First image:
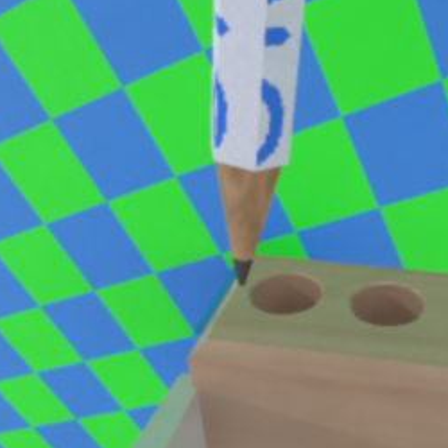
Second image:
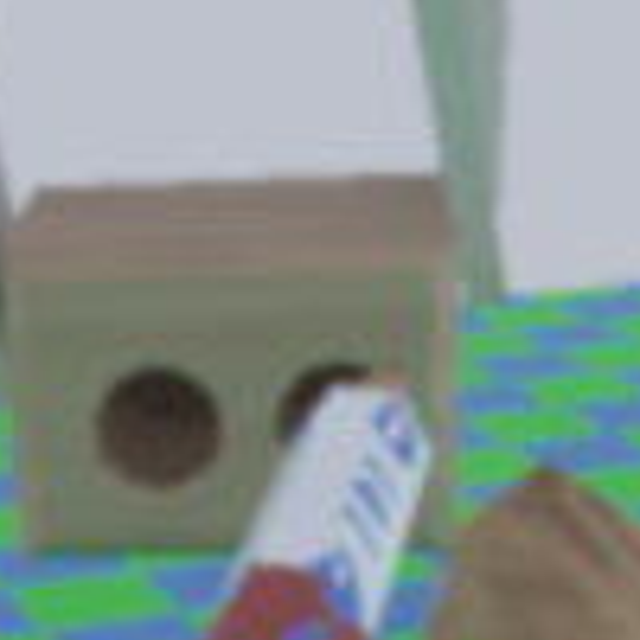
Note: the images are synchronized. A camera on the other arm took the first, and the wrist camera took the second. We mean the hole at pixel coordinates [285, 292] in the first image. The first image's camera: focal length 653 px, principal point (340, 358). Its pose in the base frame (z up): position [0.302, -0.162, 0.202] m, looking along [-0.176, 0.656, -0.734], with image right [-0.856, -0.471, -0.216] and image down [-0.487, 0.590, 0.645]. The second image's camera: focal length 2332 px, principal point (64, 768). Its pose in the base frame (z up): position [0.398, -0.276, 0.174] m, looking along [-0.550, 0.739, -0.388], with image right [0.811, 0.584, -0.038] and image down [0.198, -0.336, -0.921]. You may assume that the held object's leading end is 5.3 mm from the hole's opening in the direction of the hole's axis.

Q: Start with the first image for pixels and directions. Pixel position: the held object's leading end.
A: (241, 284)
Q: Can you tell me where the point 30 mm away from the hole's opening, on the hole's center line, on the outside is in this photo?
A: (271, 104)
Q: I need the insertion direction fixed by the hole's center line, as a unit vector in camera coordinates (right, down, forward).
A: [0.01, 0.78, 0.63]
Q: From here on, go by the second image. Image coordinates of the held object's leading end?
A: (394, 368)
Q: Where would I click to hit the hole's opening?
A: (339, 426)
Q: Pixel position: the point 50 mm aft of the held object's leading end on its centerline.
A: (304, 592)
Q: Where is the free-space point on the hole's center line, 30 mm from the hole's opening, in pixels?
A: (342, 535)
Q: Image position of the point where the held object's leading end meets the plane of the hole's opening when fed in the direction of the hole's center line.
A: (392, 352)
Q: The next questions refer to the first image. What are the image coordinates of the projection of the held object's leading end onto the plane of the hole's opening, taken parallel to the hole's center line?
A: (245, 312)
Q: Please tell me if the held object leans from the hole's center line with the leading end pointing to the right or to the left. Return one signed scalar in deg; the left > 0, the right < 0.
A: 9.1
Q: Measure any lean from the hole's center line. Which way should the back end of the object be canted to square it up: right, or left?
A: It should be canted left.
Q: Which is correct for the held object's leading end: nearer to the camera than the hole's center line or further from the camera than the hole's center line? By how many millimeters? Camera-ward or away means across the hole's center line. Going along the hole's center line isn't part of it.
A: nearer, 5 mm
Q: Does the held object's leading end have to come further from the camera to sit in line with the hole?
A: yes
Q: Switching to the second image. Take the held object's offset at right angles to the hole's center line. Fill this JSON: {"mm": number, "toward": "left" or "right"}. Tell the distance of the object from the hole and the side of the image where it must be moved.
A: {"mm": 5, "toward": "left"}
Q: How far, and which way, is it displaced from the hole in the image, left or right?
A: 5 mm right
